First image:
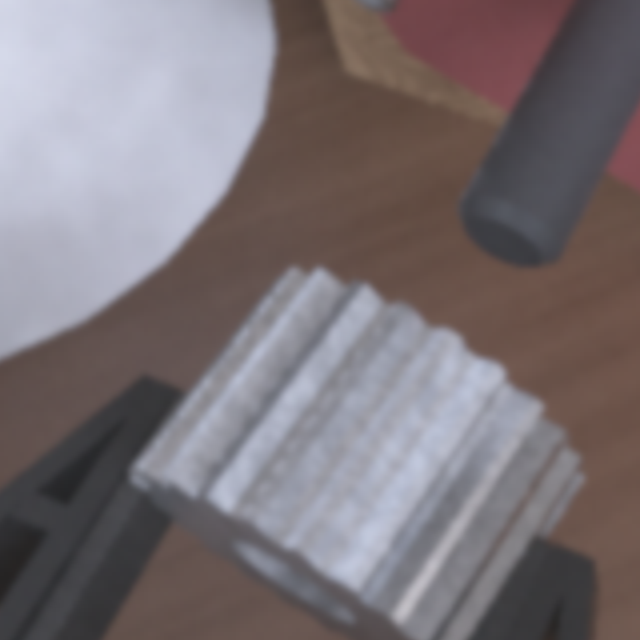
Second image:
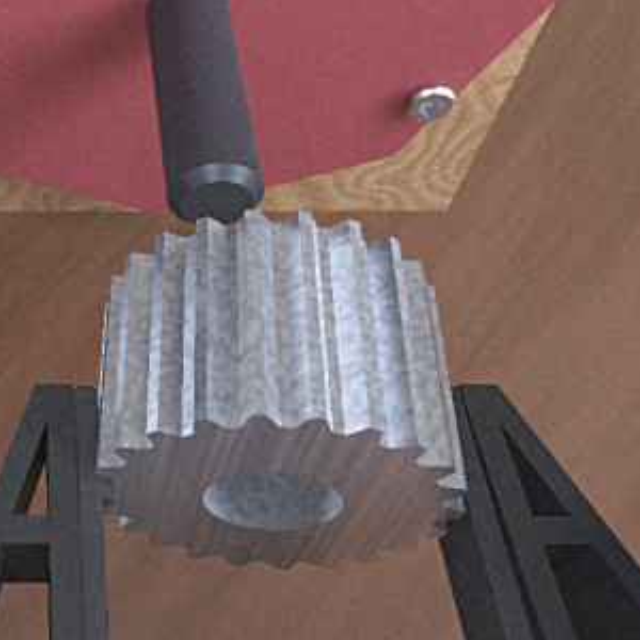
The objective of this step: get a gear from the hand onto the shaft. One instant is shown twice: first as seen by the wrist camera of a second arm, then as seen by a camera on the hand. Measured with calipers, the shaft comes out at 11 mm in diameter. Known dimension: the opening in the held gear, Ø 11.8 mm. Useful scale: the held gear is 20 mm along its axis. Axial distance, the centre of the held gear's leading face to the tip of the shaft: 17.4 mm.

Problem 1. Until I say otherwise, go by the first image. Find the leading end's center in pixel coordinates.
[429, 385]

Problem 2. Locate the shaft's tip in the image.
[502, 243]

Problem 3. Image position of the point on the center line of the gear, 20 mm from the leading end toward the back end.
[292, 581]

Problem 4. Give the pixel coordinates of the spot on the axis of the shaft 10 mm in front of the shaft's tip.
[455, 330]

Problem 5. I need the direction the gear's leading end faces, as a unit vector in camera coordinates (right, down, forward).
[0.49, -0.78, 0.39]

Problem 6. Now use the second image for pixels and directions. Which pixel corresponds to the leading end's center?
[264, 310]

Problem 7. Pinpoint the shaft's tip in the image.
[216, 204]

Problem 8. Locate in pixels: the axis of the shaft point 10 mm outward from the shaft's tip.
[227, 277]

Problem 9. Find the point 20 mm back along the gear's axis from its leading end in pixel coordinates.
[271, 502]

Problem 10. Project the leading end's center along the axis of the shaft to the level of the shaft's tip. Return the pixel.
[241, 176]

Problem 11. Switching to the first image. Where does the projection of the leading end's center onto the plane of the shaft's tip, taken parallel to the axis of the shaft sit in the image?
[516, 224]

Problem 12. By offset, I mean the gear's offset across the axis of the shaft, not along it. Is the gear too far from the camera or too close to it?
Too close to the camera, by 5 mm.

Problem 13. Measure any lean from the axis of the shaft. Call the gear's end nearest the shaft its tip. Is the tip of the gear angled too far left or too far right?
Too far right

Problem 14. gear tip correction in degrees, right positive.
-6
